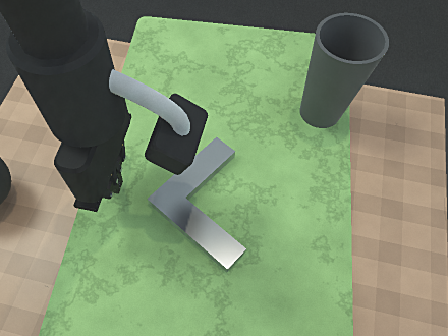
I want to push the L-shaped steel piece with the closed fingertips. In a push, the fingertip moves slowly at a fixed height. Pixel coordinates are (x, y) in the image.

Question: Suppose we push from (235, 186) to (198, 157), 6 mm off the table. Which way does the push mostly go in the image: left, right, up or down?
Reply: left

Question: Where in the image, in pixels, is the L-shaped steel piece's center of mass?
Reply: (198, 200)

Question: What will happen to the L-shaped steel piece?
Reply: It slides, and turns counterclockwise by about 25° (seen from above).
